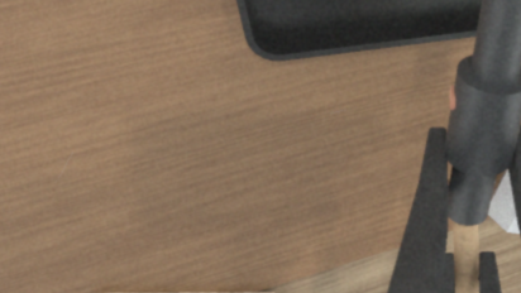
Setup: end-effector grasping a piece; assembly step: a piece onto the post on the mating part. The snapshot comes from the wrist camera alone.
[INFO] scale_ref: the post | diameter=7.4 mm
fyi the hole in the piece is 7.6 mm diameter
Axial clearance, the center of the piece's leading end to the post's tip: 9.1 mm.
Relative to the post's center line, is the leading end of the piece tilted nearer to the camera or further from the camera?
further
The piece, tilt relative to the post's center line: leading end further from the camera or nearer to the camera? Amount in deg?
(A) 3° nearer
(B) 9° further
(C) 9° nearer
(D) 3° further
B
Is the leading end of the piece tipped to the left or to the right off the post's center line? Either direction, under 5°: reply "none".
left
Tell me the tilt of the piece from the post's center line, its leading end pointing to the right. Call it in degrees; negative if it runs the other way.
-9
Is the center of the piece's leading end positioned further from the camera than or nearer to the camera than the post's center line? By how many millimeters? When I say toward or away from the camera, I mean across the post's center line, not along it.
nearer, 7.2 mm
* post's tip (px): (465,221)
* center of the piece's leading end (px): (466,210)
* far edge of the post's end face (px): (465,216)
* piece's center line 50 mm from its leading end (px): (497,57)
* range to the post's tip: 19.5 cm
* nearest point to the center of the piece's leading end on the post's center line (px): (465,195)
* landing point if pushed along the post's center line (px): (466,236)
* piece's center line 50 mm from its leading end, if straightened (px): (464,41)
